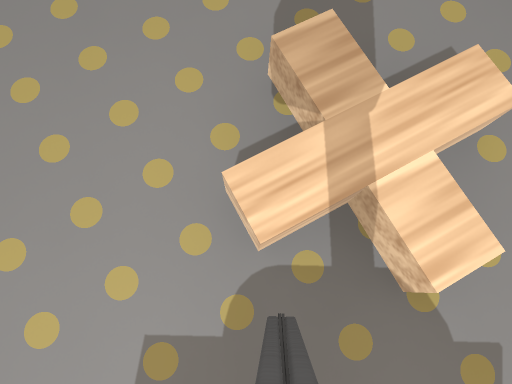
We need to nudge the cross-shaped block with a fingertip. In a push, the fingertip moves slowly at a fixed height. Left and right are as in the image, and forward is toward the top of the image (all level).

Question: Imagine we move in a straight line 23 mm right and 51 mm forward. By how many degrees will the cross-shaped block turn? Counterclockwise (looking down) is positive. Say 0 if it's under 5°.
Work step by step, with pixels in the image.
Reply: The push goes from (279, 330) to (344, 170).
In the image, it goes mostly up.
The center of mass is at (367, 148). Projected to the push's height, it's at (370, 145).
The push's line passes left of the center of mass.
Pushing up, left of the center of mass, turns it clockwise.
Answer: -13
